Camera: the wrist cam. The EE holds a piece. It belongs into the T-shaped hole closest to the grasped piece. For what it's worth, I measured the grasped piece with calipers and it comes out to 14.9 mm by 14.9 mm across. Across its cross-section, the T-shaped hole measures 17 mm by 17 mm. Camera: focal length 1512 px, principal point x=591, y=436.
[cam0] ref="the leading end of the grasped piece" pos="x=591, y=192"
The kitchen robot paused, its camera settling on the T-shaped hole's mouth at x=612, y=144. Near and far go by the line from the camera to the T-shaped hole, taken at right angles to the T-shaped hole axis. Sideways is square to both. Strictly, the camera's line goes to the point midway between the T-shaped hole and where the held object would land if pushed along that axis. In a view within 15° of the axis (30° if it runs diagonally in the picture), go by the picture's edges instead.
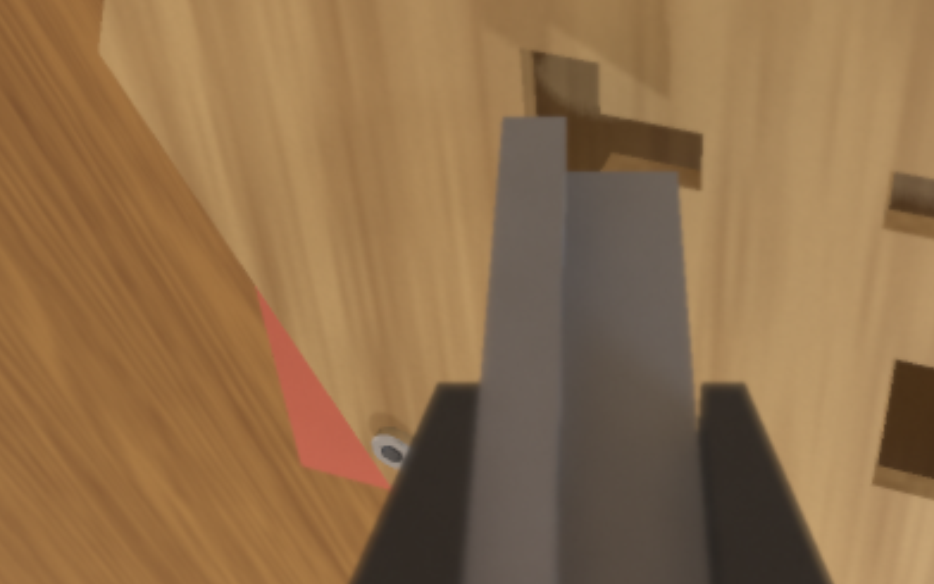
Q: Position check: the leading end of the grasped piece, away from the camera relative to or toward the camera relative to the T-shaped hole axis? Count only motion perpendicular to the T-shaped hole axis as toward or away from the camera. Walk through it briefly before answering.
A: Tip at x=591, y=192, T-shaped hole at x=612, y=144
Gap along the axis ≈ 7.4 mm
Pushed straight in, it lands at x=619, y=142
Its miss has a component of 5.4 px toward the camera
Scale that way ≈ 8.39 px/mm
Offset = 5.4 / 8.39 = 0.6 mm
Answer: Toward
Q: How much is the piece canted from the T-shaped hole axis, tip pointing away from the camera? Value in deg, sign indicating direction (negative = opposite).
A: 14
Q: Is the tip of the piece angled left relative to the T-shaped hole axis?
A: Yes
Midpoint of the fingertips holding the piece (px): x=591, y=443
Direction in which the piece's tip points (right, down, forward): [0.00, -0.67, 0.74]
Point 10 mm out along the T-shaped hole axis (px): x=573, y=212
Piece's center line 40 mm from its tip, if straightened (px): x=398, y=533
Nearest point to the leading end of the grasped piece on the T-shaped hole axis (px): x=584, y=194
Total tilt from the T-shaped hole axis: 21°
